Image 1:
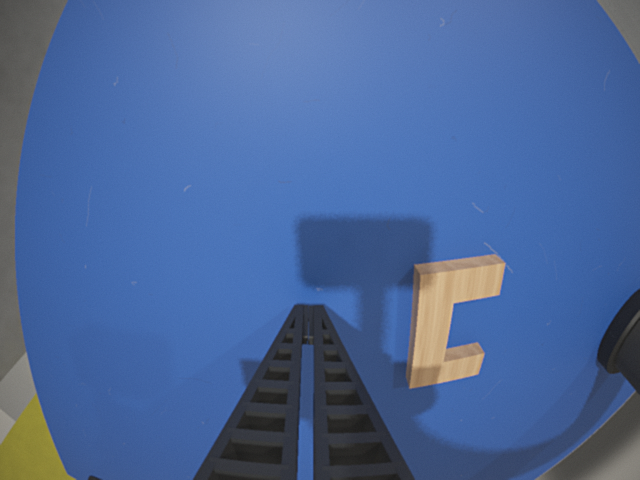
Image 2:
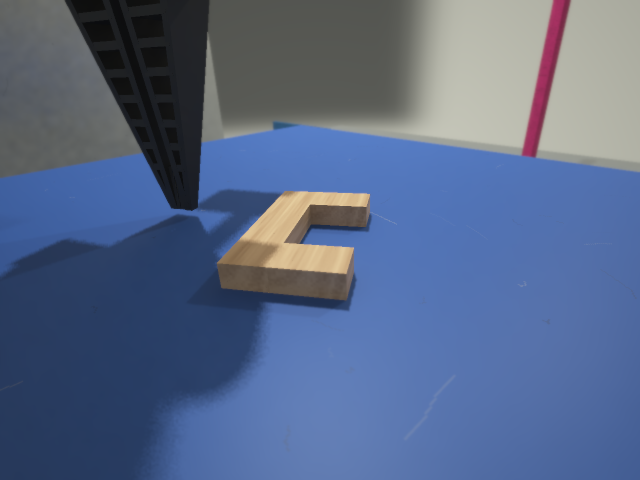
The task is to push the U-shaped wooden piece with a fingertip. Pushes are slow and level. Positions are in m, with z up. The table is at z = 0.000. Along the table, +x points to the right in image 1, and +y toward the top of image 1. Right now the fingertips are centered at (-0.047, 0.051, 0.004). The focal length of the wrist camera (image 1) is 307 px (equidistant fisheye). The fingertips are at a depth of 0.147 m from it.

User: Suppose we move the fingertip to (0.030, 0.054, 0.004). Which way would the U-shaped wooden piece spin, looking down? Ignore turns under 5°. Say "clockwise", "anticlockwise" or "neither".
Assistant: clockwise

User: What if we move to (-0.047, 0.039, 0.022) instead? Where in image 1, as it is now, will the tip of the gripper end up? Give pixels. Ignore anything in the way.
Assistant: (308, 351)
